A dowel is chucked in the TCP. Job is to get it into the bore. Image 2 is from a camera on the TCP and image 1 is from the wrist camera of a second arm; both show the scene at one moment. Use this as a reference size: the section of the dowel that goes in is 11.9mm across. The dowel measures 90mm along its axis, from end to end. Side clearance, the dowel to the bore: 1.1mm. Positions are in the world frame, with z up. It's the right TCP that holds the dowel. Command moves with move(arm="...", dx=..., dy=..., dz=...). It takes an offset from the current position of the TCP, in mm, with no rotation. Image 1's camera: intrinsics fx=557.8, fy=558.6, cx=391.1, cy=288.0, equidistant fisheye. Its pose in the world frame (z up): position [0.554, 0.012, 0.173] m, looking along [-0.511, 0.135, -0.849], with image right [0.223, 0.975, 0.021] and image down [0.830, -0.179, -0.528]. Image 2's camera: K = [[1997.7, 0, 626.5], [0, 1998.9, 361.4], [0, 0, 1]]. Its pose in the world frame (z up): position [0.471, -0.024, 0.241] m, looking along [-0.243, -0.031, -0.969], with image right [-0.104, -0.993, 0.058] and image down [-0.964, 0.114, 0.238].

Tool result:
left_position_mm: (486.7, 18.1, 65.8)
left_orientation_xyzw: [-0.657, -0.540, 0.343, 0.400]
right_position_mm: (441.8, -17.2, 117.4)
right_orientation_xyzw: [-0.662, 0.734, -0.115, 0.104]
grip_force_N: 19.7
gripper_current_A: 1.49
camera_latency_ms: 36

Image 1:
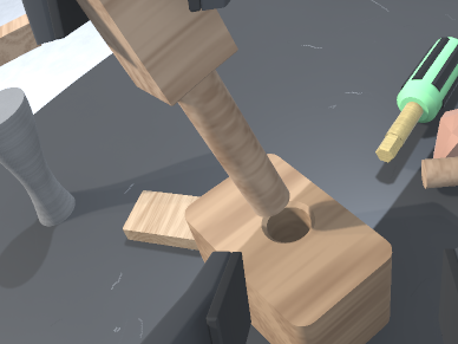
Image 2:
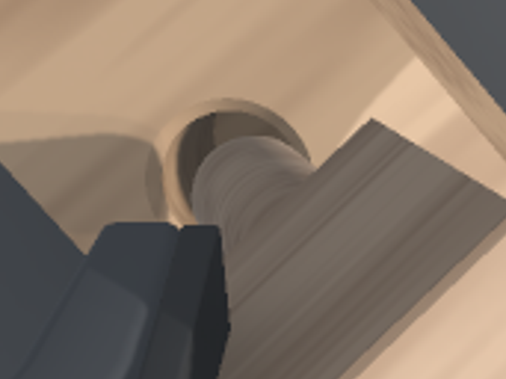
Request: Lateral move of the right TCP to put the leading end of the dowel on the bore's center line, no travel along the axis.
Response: move(arm="right", dx=0.3, dy=3.7, dz=0.0)
